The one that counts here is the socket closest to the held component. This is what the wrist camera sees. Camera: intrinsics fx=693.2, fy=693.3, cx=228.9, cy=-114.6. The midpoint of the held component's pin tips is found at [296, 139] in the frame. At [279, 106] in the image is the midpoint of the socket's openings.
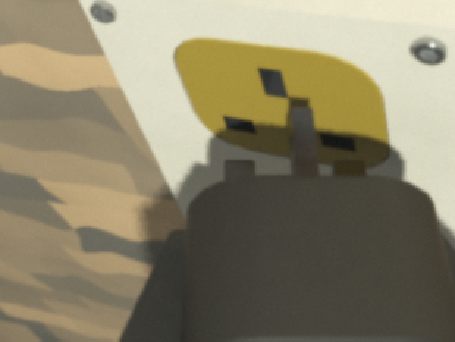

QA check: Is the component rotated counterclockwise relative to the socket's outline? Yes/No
No
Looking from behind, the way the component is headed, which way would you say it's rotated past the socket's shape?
Clockwise.
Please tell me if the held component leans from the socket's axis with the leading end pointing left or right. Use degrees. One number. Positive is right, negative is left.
-19
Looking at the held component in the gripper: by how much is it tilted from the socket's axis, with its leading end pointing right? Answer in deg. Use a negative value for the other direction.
-19
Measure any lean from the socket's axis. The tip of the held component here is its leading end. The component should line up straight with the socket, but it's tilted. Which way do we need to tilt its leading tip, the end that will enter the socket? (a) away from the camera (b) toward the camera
b
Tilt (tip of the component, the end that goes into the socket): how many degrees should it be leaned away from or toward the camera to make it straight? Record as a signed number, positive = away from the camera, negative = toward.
-3°
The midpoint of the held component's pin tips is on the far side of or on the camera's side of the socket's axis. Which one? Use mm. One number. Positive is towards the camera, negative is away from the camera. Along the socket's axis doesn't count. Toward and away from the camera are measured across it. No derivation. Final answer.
+2.7
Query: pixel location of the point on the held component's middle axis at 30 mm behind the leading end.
[311, 310]
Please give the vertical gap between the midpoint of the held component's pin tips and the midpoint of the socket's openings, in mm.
7.2 mm
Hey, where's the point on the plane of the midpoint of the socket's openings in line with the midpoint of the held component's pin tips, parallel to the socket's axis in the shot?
[306, 107]
